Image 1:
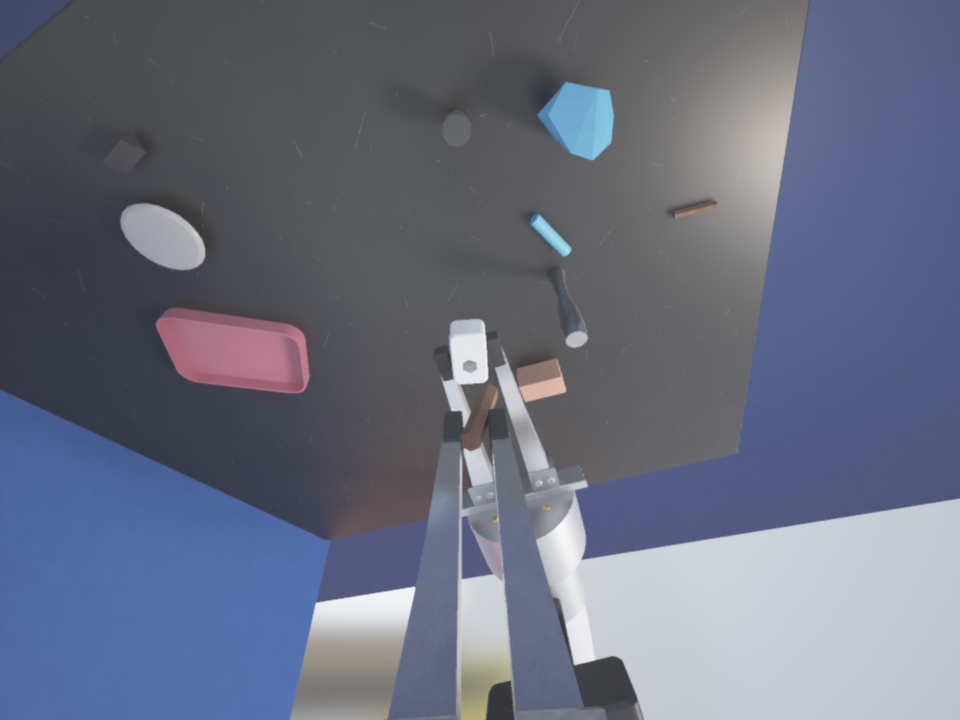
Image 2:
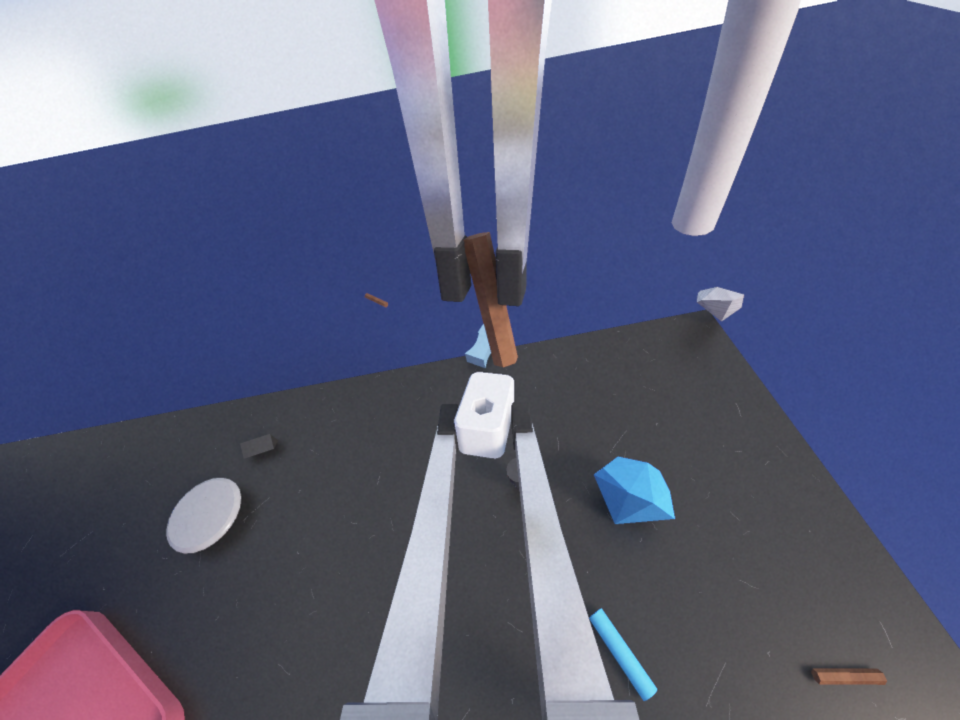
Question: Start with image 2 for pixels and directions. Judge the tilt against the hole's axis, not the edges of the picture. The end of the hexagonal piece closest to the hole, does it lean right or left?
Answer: It leans right.

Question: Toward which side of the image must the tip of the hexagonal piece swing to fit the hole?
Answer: Left

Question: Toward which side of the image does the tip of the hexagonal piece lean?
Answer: Right

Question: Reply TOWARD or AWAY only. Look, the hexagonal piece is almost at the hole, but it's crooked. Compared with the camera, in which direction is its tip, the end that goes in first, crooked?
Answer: TOWARD

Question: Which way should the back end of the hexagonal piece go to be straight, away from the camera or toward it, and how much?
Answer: Toward the camera, 14 degrees.

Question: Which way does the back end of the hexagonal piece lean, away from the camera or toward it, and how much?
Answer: Away from the camera, 14 degrees.

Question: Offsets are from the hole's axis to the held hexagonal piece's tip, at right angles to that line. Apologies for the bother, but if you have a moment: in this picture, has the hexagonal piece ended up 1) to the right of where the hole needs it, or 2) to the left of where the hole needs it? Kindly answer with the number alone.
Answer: 1

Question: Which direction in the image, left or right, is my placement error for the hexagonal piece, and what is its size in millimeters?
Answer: Right, 9.1 mm

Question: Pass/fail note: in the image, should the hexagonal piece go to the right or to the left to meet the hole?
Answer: To the left

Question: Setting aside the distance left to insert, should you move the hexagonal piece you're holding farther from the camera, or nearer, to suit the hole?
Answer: Farther

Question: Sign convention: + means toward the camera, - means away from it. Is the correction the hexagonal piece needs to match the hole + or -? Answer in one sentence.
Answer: The correction is -.
